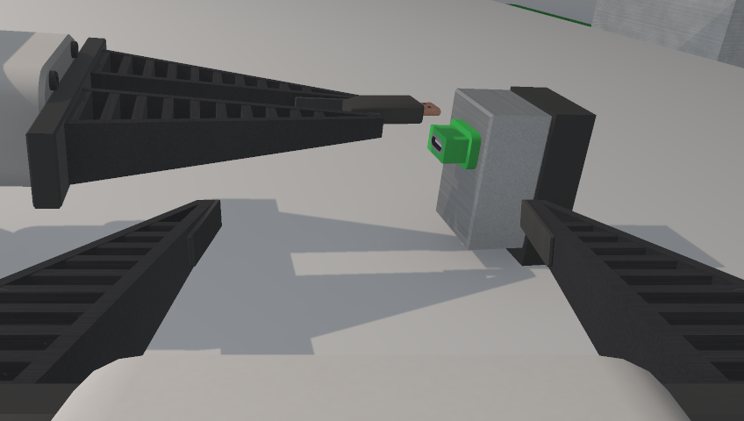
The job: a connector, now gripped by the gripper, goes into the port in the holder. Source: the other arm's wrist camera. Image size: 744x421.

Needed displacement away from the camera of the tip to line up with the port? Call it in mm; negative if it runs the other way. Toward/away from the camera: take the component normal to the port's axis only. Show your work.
Tip at (435, 108), port at (436, 143)
Gap along the axis ≈ 2.1 mm
Pushed straight in, it lands at (441, 109)
Its miss has a component of 4.2 px closer to the camera
Scale that way ≈ 1.19 px/mm
Offset = 4.2 / 1.19 = 3.5 mm
Answer: 3.5
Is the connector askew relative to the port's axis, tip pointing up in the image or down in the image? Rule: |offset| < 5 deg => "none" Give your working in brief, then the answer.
Tip at (435, 108)
30 mm back along its center line: (348, 109)
If it were straight, that would be at (345, 107)
The difference has a component of 2.8 px down in the image
At about 3.27 px/mm, that's 2.8 / 3.27 = 0.9 mm
Its tail end leans asin(0.9 / 30) = 2° that way, so its tip points up in the image
Answer: none
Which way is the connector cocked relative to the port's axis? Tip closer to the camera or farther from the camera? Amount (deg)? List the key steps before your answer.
If it were straight, the connector would be seen about 68° from end-on
It's seen about 63° from end-on
Its tail end leans 68 - 63 = 5° closer to the camera, so its tip points farther from the camera
Answer: Farther, 5 deg
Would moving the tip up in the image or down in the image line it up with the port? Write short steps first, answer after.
Tip at (435, 108), port at (436, 143)
Gap along the axis ≈ 2.1 mm
Pushed straight in, it lands at (441, 109)
Its miss has a component of 34.6 px up in the image
Scale that way ≈ 3.07 px/mm
Offset = 34.6 / 3.07 = 11.3 mm
Answer: Down
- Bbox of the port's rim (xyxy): [431, 136, 441, 151]
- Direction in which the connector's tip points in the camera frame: [0.93, -0.06, 0.36]
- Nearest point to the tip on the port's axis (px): (430, 143)
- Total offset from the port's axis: 11.8 mm
